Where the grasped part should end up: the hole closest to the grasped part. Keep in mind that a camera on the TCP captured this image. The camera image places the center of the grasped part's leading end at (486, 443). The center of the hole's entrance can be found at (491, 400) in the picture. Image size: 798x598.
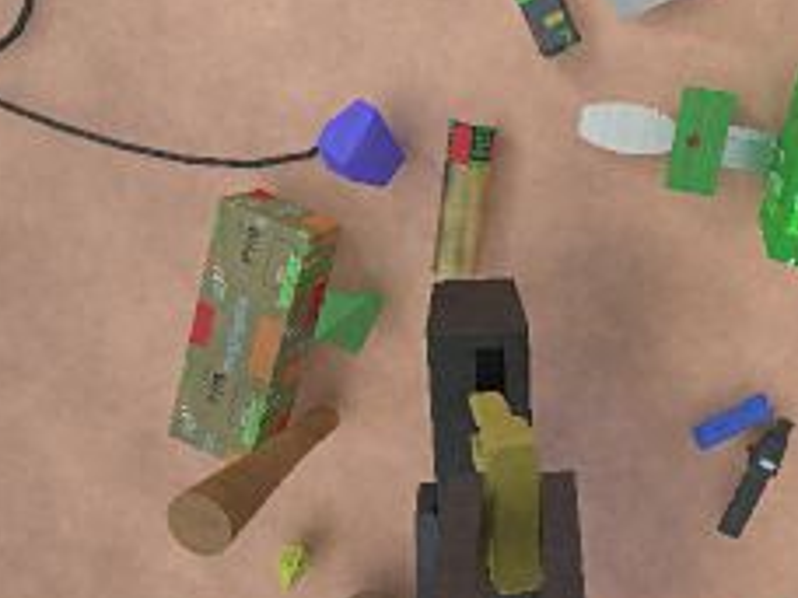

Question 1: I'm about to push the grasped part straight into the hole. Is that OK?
Not yet. Tilt the grasped part's tail end 7 degrees to the left, pivoting on its leading end. Shift the grasped part 2.5 mm to the right and 2.9 mm nearer to the camera. Then slide it straight in.
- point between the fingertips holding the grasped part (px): (514, 505)
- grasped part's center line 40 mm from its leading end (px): (516, 515)
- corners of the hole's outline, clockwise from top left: (474, 348), (504, 346), (508, 450), (479, 451)
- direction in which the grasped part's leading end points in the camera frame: [-0.25, -0.22, 0.94]

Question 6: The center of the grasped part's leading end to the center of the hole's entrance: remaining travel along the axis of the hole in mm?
Unclear from this far: roughly 15 to 38 mm. A closer look would settle it.
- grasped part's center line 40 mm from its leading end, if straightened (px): (492, 523)
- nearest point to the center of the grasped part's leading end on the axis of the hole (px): (495, 432)
